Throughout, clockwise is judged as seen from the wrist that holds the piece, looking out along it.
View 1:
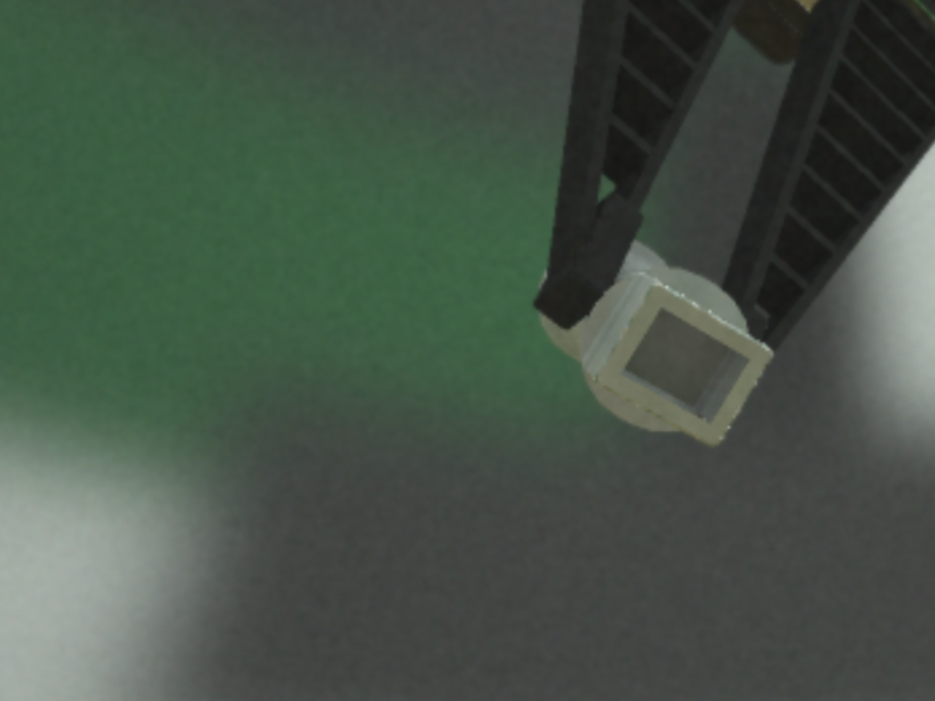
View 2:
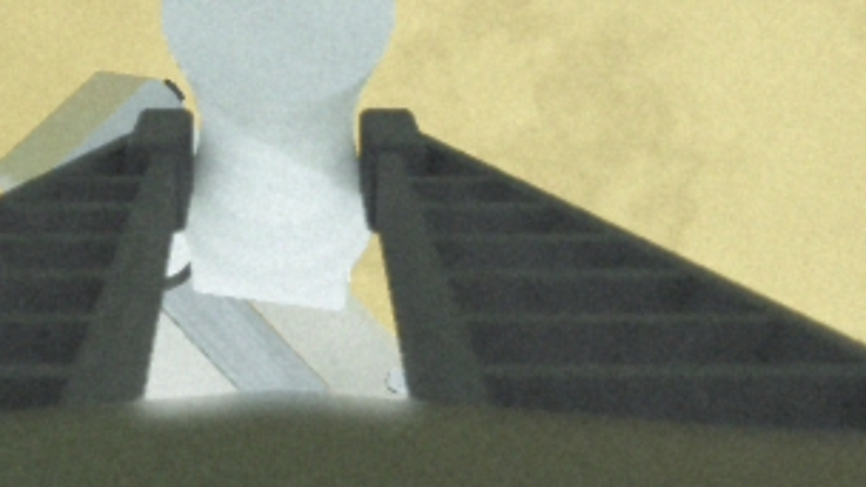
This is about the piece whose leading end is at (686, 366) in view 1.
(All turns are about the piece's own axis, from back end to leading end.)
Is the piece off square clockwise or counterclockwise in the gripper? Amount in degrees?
clockwise, 8 degrees
